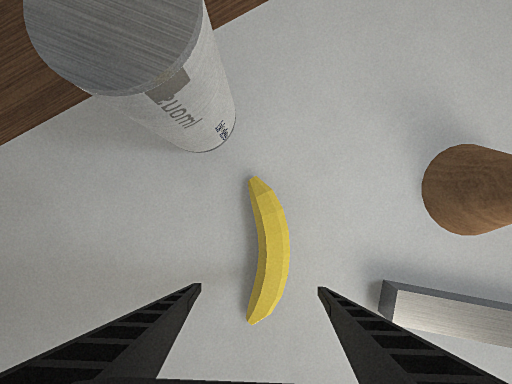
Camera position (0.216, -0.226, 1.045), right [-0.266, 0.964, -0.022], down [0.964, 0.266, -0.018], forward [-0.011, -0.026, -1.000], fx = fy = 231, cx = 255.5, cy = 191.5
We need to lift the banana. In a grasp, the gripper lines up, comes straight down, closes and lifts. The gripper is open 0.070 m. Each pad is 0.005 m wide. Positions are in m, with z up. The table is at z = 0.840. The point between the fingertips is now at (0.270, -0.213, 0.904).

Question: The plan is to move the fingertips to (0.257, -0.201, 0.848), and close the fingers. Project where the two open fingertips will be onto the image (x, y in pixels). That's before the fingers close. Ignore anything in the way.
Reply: (235, 249) and (318, 251)

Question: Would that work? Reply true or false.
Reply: true
